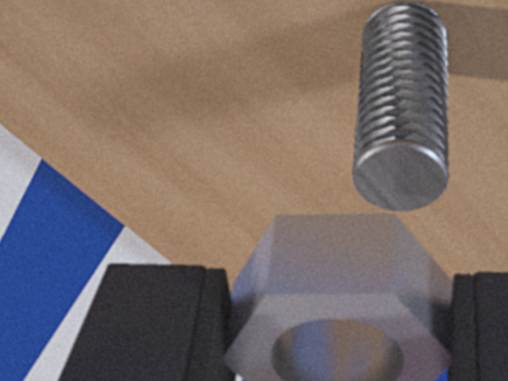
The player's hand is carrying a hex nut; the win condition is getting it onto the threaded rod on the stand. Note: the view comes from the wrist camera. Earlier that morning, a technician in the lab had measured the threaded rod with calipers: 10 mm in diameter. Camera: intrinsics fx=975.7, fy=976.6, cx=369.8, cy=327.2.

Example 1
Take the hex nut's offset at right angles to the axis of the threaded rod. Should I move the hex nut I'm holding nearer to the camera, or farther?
I should move it farther.
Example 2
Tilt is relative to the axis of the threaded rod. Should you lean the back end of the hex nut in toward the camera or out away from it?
away
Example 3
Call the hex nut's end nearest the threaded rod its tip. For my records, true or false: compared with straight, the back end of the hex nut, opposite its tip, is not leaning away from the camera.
True
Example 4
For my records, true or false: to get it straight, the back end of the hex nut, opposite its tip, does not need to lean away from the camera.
False
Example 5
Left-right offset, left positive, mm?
5 mm
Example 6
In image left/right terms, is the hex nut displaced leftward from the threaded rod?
Yes
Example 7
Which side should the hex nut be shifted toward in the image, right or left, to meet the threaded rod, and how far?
Right, 5 mm
